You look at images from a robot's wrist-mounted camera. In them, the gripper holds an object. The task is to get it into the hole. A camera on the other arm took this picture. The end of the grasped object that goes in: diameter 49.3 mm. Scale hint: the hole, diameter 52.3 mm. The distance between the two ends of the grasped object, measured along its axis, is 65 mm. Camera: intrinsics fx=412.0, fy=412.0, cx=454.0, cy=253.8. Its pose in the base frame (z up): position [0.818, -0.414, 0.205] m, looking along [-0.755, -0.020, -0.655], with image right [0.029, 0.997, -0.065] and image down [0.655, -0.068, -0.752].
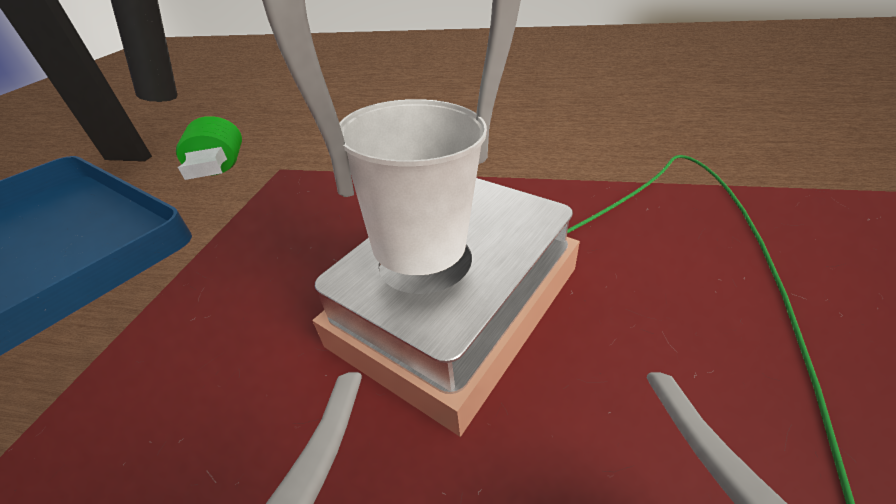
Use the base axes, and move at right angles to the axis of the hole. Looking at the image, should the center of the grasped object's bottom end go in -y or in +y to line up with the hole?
+y
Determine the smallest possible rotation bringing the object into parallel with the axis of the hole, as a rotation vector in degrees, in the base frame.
[4, 1, 0]
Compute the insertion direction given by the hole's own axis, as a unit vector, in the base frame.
[0.00, 0.00, -1.00]
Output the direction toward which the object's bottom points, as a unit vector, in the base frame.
[0.01, -0.08, -1.00]
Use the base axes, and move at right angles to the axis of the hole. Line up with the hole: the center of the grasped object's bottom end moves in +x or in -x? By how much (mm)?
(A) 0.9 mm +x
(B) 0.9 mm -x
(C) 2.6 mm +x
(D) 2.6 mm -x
D
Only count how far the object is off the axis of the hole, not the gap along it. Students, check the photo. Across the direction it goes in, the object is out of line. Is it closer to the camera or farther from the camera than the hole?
Closer
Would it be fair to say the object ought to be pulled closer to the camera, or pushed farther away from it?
pushed
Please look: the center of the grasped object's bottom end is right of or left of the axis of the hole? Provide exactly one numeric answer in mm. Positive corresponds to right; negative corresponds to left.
-2.0
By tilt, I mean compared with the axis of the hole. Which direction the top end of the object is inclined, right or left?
It is inclined to the right.
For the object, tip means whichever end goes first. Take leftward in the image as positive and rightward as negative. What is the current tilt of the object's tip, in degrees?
4.4°
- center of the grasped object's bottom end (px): (419, 243)
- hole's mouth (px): (425, 259)
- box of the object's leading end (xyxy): [372, 216, 465, 275]
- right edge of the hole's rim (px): (471, 252)
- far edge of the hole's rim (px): (420, 231)
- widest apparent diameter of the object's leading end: 93 px
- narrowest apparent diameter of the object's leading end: 58 px
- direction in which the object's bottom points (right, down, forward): [-0.01, 0.76, 0.65]
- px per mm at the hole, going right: 1.8
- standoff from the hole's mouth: 14.2 mm
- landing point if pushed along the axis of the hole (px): (422, 263)
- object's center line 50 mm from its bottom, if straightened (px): (405, 158)
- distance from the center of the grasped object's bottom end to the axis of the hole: 3.1 mm
